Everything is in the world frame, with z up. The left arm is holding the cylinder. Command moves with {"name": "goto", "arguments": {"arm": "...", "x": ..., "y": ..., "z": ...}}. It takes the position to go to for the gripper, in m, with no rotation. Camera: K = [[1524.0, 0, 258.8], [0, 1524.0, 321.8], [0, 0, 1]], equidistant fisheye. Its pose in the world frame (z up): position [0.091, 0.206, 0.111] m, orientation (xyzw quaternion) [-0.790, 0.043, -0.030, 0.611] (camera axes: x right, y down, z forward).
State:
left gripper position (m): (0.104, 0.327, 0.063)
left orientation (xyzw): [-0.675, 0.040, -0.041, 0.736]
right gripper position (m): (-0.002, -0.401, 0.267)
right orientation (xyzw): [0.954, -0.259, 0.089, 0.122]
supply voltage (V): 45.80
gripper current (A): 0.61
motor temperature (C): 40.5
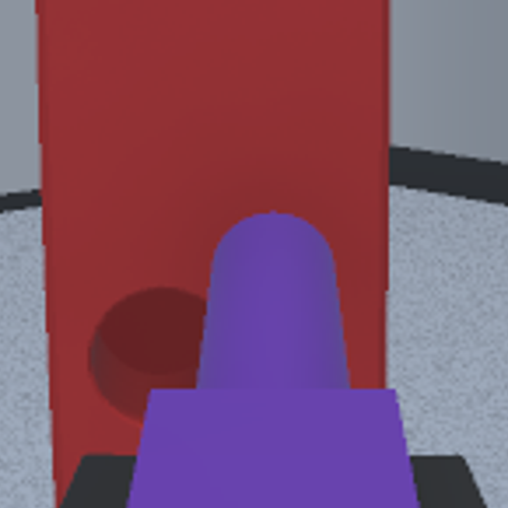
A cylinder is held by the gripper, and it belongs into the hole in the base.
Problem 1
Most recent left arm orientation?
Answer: [-0.675, 0.040, -0.041, 0.736]
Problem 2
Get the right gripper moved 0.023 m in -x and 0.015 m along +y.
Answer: {"name": "goto", "arguments": {"arm": "right", "x": -0.025, "y": -0.386, "z": 0.267}}
